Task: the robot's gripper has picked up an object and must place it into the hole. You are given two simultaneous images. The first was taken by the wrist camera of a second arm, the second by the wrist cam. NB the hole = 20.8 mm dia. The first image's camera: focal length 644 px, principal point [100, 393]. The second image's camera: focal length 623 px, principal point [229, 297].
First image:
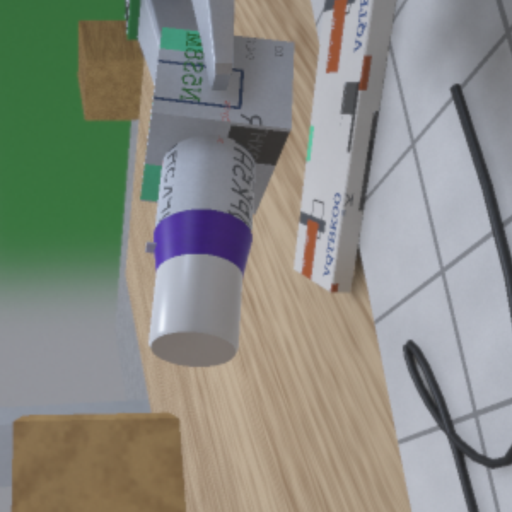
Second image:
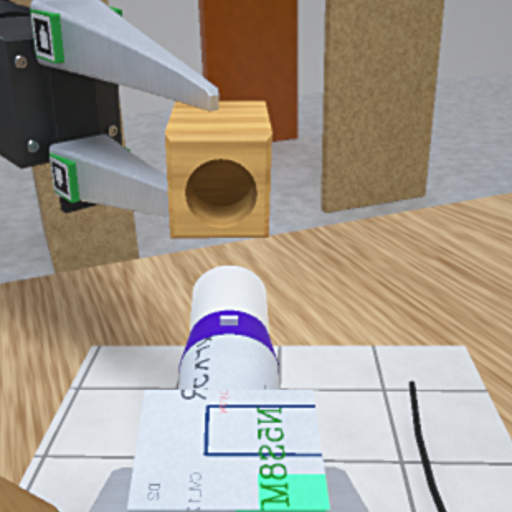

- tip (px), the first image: [192, 350]
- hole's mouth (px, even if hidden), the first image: [100, 433]
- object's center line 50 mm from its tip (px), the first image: [208, 171]
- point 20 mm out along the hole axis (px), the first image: [98, 347]
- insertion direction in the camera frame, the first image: [0.03, 0.94, -0.34]
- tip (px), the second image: [229, 293]
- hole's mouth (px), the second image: [221, 194]
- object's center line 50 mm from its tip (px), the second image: [229, 438]
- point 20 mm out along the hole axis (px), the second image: [220, 221]
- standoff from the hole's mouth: 20 mm
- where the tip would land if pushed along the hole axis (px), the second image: [229, 261]
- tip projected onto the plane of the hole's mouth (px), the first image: [199, 434]

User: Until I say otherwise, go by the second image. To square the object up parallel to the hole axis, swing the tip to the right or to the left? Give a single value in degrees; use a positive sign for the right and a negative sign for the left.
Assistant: 0

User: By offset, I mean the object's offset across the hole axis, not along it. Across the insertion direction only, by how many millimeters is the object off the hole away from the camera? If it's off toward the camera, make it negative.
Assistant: +22 mm

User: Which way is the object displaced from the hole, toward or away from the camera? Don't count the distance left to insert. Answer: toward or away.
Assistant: away

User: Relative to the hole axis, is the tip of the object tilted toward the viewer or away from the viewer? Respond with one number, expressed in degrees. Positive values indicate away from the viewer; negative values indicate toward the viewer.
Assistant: -9

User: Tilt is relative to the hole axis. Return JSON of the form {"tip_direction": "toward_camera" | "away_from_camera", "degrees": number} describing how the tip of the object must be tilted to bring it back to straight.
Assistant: {"tip_direction": "away_from_camera", "degrees": 9}
